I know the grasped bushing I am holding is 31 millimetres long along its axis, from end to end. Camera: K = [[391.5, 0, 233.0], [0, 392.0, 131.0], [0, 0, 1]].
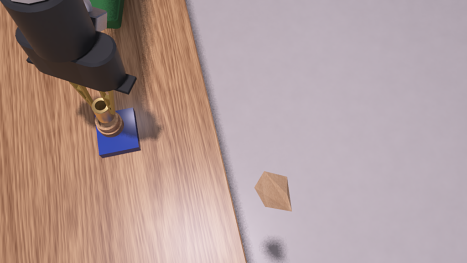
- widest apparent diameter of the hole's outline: 18 px
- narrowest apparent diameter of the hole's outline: 16 px
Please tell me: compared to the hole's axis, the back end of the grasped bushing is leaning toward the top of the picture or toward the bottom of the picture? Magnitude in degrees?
up, 4°
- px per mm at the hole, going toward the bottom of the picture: 0.6
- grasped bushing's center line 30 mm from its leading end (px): (100, 105)
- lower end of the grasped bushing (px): (106, 115)
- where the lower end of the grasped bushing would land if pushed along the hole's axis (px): (107, 117)
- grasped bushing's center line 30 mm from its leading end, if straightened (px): (99, 107)
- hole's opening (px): (106, 119)
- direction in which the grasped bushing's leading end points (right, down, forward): [-0.05, 0.41, 0.91]
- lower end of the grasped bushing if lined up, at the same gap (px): (105, 117)
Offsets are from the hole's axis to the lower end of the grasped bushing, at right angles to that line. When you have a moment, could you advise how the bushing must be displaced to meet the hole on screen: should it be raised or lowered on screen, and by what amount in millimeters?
Lowered, 3.1 mm
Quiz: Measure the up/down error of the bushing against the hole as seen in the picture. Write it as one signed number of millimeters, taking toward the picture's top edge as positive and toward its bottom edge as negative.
+3.1 mm
